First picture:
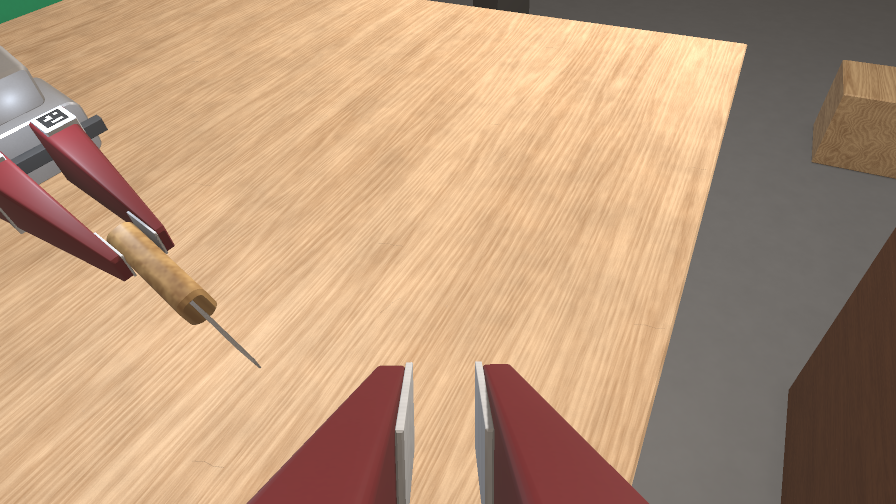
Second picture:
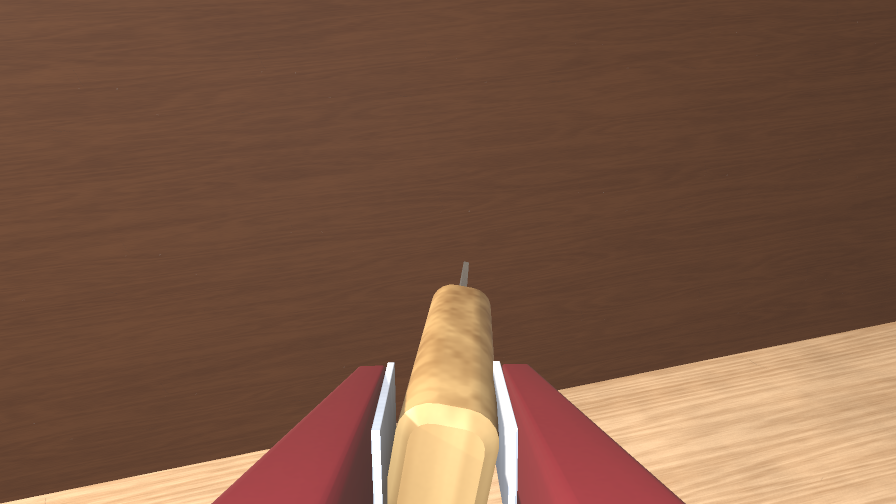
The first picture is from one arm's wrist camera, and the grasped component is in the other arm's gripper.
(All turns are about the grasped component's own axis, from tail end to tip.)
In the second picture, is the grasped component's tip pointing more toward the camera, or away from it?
away
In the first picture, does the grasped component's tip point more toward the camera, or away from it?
toward
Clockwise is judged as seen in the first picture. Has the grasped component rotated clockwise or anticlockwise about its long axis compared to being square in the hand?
anticlockwise
